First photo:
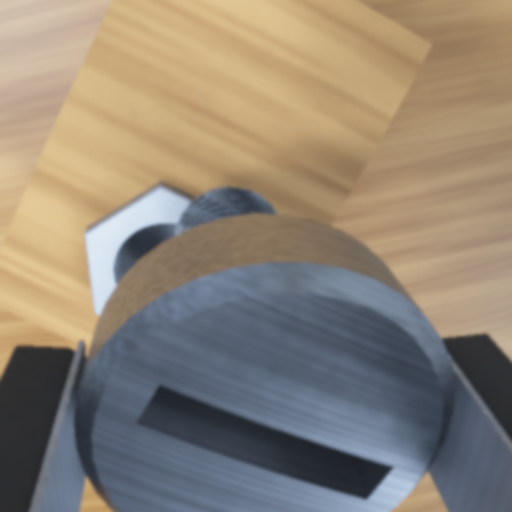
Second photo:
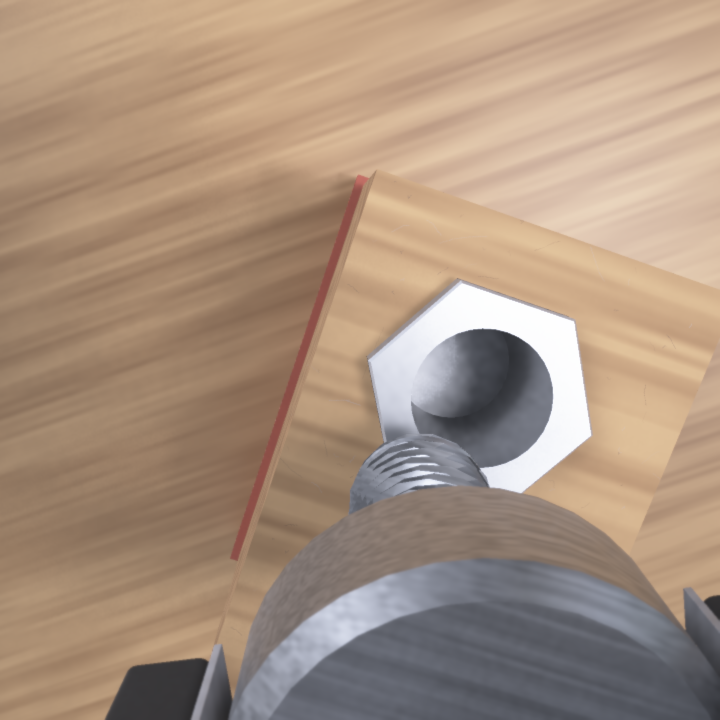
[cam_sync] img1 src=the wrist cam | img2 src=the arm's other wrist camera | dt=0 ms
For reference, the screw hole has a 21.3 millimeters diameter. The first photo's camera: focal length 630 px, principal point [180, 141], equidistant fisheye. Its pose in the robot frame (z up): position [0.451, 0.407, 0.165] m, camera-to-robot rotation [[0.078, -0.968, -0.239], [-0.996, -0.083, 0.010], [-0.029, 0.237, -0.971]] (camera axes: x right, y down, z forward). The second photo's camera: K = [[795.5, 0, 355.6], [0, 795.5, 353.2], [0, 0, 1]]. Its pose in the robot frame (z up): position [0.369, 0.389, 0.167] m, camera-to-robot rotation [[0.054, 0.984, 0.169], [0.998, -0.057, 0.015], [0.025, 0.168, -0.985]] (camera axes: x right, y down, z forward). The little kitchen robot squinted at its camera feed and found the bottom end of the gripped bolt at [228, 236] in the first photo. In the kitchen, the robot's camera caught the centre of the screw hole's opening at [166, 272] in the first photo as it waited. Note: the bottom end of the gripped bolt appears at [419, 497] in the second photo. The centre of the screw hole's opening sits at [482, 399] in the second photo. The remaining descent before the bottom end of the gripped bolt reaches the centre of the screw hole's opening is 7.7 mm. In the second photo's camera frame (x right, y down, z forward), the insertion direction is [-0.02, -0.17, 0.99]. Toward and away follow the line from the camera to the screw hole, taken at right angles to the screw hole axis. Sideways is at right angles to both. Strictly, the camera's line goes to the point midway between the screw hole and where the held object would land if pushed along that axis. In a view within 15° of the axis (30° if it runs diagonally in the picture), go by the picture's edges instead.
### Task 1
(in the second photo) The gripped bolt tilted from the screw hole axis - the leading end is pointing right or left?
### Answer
Right
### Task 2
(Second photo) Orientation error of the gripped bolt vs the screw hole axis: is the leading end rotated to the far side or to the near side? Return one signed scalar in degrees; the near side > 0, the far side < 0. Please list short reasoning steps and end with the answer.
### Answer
Leading end at [419, 497]
30 mm back along its center line: [441, 607]
If it were straight, that would be at [448, 597]
The difference has a component of 5.9 px to the far side
At about 8.92 px/mm, that's 5.9 / 8.92 = 0.7 mm
Its back end leans asin(0.7 / 30) = 1° that way, so its leading end points to the near side
Answer: 1
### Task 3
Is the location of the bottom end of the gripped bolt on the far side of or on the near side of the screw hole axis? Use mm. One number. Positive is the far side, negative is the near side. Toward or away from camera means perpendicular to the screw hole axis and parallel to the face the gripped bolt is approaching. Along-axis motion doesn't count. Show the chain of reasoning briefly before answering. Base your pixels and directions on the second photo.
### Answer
The second photo: leading end at [419, 497], screw hole at [482, 399]
The first photo: leading end at [228, 236], screw hole at [166, 272]
Let g be the gap along the axis, d the offset away from the second photo's camera, and s the offset to the right in the second photo
s ≈ -14.6 mm
In the second photo it looks 5.4 mm out along the axis: 0.29 g + 0.94 d + 0.2 s = 5.4
In the first photo it looks -7.7 mm out along the axis: 0.44 g - 0.81 d + 0.39 s = -7.7
Solving: g = 7.5 mm, d = 6.5 mm
Answer: 6.5
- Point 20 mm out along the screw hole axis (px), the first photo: [160, 323]
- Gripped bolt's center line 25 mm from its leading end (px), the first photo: [241, 297]
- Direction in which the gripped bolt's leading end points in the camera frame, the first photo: [0.00, -0.20, 0.98]
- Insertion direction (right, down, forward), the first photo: [0.03, -0.24, 0.97]
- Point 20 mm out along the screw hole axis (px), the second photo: [511, 435]
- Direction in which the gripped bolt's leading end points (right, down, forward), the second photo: [0.00, -0.20, 0.98]
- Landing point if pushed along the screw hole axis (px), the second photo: [413, 480]
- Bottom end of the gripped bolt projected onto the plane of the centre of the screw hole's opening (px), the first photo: [227, 221]
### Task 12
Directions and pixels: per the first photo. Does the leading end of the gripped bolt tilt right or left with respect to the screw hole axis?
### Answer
Left
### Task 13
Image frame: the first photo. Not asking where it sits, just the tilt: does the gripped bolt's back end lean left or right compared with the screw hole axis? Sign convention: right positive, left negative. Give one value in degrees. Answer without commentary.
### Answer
2
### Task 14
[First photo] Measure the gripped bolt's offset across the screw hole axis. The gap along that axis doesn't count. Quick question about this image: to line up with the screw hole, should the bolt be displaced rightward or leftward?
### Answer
It should be displaced leftward.
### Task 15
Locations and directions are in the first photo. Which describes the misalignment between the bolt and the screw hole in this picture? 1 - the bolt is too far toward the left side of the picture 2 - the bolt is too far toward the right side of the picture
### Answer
2
